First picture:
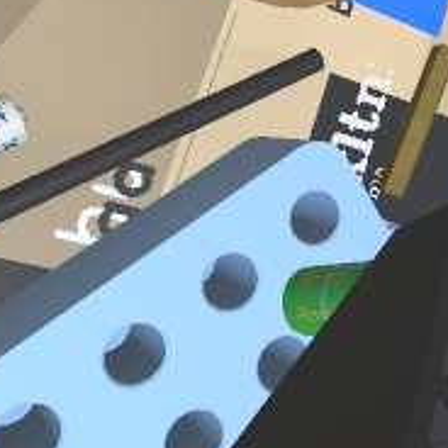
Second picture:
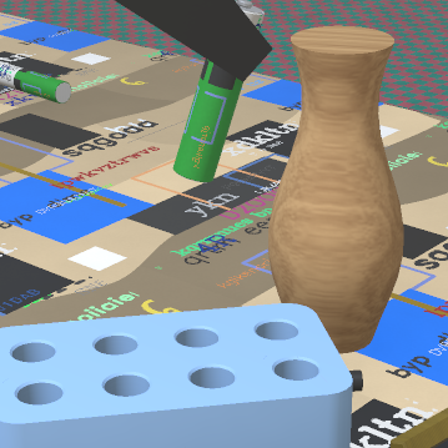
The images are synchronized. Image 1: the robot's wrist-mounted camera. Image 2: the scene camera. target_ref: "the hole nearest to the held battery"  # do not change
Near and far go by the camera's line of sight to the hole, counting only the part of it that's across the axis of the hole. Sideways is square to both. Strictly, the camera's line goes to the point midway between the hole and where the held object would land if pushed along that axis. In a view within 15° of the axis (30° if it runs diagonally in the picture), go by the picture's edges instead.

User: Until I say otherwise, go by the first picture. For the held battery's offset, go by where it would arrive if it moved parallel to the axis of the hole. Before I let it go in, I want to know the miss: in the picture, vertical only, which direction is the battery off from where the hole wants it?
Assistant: Up
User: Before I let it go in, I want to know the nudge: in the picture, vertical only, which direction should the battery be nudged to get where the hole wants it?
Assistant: Down
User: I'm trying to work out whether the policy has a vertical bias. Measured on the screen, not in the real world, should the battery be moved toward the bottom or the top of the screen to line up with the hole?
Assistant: Bottom
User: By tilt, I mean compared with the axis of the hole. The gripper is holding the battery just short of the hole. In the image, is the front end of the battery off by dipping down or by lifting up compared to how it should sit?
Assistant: down
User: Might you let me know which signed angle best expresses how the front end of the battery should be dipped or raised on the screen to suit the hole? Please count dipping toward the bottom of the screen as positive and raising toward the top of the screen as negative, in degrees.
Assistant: -15°
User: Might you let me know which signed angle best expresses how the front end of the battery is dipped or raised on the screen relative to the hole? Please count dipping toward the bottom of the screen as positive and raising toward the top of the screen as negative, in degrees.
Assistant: +15°
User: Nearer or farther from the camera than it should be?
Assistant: nearer
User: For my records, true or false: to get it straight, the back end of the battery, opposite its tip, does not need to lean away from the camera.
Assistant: True
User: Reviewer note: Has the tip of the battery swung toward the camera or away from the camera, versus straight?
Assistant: The tip has swung 8° toward the camera.
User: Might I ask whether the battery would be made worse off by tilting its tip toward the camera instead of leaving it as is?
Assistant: Yes
